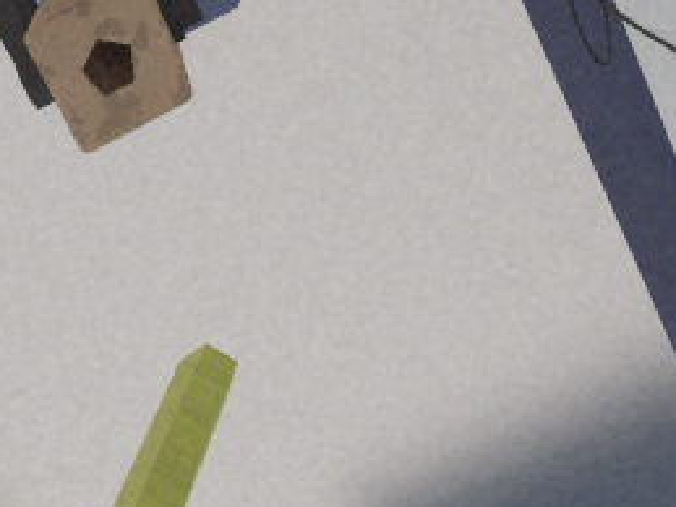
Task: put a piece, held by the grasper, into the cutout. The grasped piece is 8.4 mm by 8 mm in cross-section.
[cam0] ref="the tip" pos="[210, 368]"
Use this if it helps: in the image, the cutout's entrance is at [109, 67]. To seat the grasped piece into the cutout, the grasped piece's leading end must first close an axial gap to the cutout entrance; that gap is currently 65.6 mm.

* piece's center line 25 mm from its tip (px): [164, 478]
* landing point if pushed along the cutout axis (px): [185, 218]
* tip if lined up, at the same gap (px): [104, 170]

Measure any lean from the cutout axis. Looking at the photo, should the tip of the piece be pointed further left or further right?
It should be pointed further left.

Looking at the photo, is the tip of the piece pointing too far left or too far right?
It's pointing too far right.

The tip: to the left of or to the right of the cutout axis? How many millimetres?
right, 15.1 mm

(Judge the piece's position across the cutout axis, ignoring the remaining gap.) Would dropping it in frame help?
No

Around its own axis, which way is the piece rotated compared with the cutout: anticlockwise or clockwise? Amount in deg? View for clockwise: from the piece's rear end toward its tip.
clockwise, 19°

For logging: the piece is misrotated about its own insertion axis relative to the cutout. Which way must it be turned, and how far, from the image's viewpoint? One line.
counterclockwise 19 degrees

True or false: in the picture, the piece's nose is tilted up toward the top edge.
True
